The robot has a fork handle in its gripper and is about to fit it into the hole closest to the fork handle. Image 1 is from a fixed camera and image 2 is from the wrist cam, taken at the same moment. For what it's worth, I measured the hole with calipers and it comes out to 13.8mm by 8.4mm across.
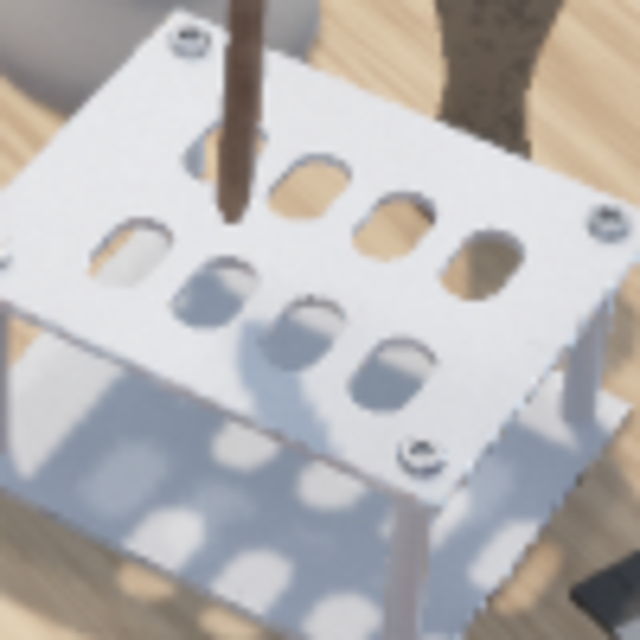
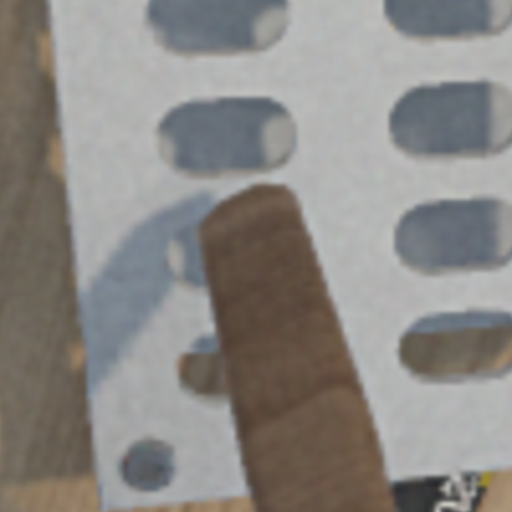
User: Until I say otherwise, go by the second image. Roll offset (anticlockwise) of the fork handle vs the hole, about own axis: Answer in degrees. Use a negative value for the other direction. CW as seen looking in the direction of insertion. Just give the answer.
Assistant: 23
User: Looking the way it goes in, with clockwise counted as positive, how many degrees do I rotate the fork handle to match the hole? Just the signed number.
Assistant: +23
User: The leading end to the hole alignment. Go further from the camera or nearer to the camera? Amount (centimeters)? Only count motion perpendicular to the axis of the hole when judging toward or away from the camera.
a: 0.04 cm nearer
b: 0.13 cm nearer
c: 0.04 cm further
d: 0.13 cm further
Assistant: b
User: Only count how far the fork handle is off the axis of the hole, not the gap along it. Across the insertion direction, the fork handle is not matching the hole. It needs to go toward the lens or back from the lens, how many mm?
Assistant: Toward the lens, 1.3 mm.
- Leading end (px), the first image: (234,210)
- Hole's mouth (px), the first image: (215,292)
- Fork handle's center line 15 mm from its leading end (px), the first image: (241,114)
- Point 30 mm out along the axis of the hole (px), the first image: (225,115)
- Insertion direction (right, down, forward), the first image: [0.01, 0.67, 0.74]
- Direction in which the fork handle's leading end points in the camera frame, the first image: [-0.01, 0.72, 0.70]
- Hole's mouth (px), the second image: (227,137)
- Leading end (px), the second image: (243,203)
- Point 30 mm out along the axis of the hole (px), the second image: (235,261)
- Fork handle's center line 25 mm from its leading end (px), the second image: (273,313)
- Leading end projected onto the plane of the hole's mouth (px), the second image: (239,149)
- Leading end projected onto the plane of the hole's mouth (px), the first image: (229,291)
